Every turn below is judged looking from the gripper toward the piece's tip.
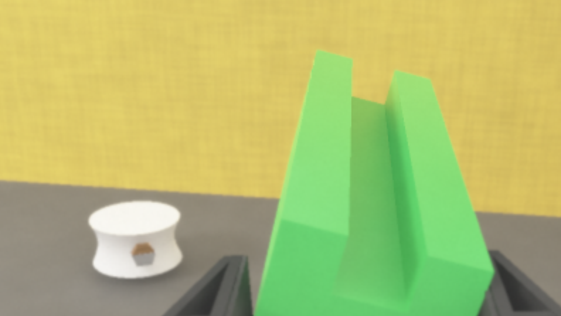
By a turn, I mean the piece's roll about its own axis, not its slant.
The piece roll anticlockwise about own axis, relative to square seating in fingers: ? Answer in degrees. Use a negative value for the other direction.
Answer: -17.0

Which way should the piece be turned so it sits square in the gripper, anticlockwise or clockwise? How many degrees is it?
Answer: Anticlockwise, 17.0 degrees
